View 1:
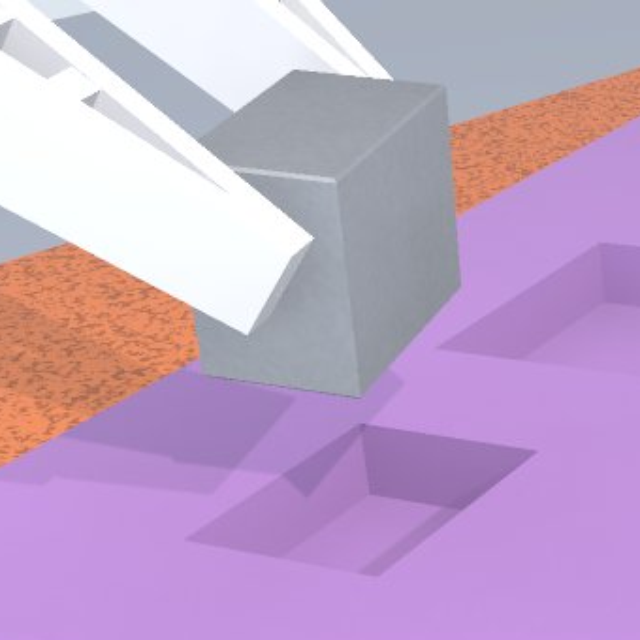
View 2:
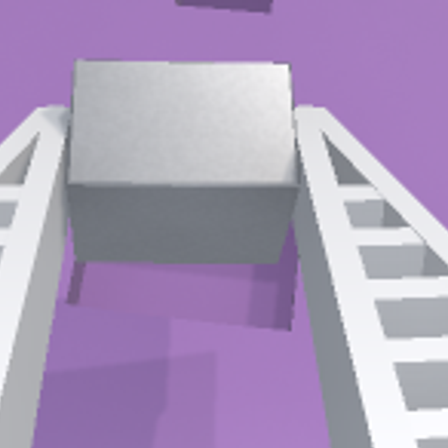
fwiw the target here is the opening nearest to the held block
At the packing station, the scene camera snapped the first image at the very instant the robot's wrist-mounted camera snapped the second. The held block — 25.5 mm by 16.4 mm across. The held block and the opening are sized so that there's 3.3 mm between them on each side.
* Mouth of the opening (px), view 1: [367, 493]
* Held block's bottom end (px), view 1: [337, 331]
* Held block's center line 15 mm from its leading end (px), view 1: [320, 187]
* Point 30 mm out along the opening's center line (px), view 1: [329, 208]
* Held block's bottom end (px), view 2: [176, 206]
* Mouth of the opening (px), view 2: [188, 243]
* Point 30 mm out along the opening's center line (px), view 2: [177, 154]
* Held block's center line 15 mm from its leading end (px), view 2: [181, 149]
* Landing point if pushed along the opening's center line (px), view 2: [182, 252]
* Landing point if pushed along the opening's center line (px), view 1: [359, 489]

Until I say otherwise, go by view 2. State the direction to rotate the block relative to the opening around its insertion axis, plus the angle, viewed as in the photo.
clockwise, 9°

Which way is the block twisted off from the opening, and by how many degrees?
Counterclockwise, 9°

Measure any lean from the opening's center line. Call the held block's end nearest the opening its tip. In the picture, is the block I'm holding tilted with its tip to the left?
Yes

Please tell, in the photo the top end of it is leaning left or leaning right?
right

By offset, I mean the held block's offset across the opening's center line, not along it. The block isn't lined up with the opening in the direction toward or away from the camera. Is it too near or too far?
Too near

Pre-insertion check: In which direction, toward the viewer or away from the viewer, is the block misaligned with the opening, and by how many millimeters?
Toward the viewer, 1.2 mm

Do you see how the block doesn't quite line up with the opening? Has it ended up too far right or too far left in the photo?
It's ended up too far left.

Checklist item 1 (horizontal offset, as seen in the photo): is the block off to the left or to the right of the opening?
Left

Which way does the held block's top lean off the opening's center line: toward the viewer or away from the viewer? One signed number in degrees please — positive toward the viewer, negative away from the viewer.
-3

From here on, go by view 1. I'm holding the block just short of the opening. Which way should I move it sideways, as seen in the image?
Right.

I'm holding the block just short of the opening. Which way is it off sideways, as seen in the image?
Left.
